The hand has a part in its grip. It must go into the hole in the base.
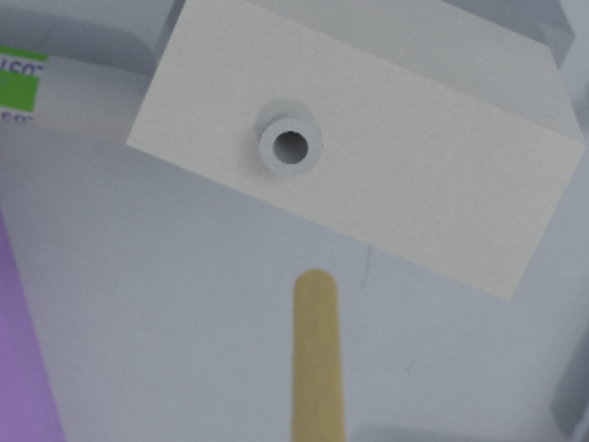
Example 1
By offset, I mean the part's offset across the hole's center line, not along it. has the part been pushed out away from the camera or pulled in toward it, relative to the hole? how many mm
pulled in toward the camera, 6 mm

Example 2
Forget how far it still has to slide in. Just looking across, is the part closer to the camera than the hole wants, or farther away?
closer

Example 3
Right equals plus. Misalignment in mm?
5 mm

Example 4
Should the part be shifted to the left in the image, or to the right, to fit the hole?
It should be shifted to the left.

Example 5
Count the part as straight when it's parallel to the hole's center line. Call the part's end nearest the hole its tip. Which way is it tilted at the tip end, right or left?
left

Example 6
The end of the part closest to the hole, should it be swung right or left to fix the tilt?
It should be swung right.

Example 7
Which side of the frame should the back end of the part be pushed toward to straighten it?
Left
